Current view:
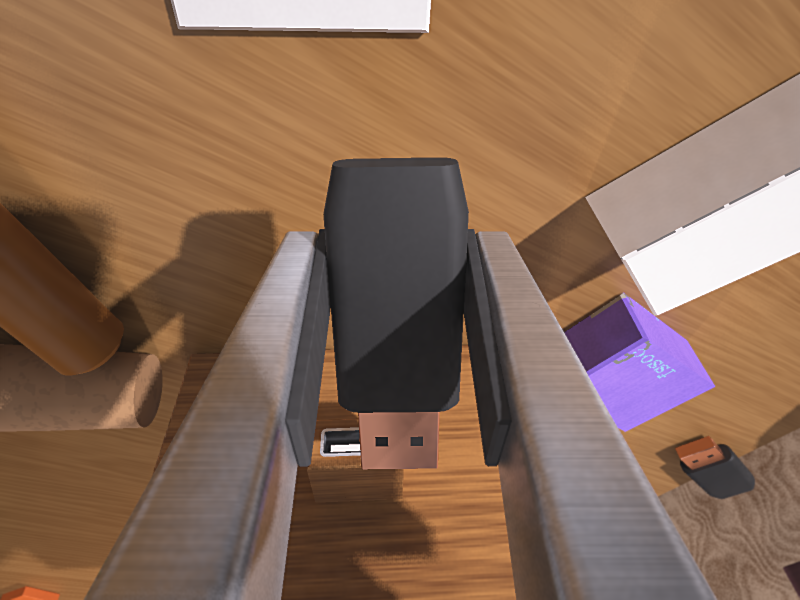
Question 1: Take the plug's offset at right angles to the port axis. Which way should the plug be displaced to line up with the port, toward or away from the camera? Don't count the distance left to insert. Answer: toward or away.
away

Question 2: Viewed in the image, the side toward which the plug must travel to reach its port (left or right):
Left

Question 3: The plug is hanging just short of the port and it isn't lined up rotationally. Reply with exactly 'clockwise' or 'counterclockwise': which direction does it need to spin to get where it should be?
counterclockwise

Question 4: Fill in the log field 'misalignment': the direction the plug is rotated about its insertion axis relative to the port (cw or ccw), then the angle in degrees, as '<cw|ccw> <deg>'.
cw 2

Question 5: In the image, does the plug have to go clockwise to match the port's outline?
No.

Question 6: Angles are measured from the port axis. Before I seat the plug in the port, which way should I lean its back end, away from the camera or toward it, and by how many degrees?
Toward the camera, by 19 degrees.
